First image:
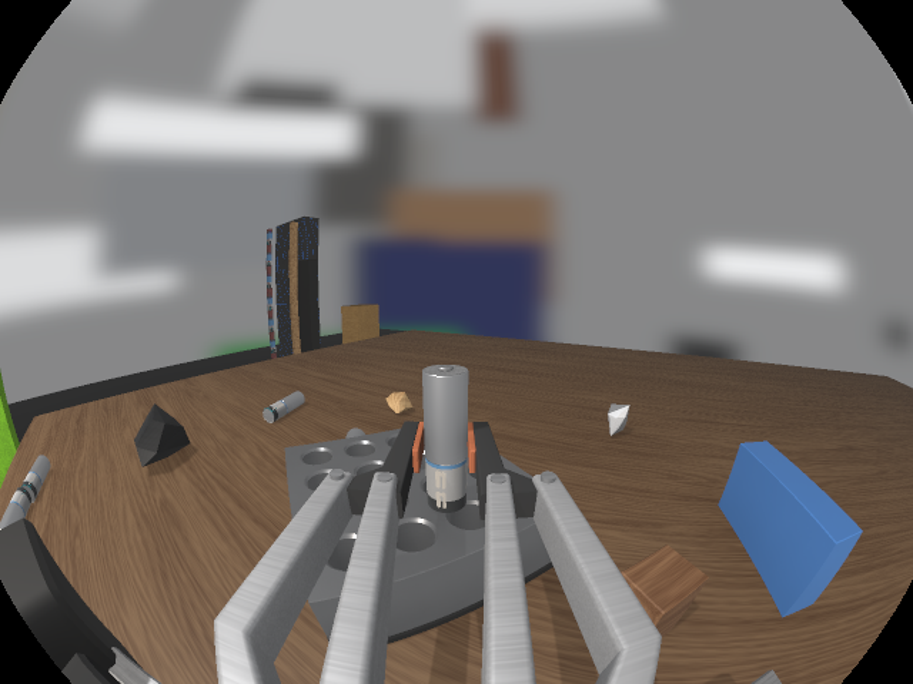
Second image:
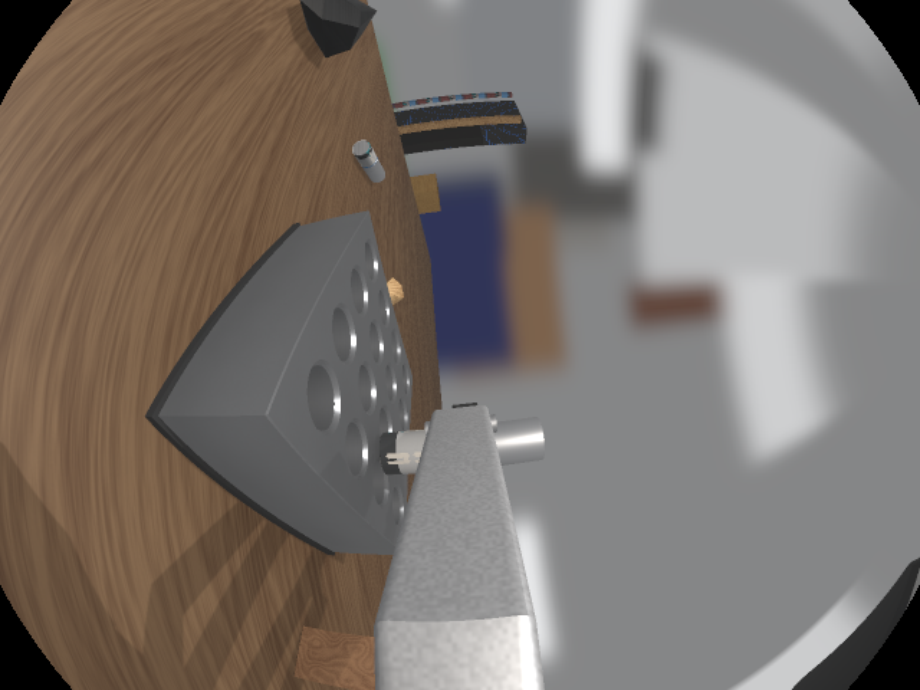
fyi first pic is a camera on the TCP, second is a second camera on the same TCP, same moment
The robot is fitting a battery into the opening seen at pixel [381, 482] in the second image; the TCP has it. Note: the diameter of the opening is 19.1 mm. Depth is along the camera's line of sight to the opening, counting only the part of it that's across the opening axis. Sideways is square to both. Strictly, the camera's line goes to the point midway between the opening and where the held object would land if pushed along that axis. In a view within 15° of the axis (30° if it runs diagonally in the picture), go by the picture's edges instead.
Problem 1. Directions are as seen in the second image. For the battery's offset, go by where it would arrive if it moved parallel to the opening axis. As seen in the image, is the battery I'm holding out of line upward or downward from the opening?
upward

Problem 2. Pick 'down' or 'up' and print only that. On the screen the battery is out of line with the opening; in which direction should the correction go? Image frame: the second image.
down
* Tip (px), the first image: x=447, y=501
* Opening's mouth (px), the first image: x=470, y=514
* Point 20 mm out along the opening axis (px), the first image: x=471, y=479
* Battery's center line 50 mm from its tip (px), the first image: x=445, y=404
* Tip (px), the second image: x=385, y=453
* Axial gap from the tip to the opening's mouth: 3 mm
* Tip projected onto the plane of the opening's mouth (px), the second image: x=379, y=453
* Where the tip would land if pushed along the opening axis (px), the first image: x=447, y=505
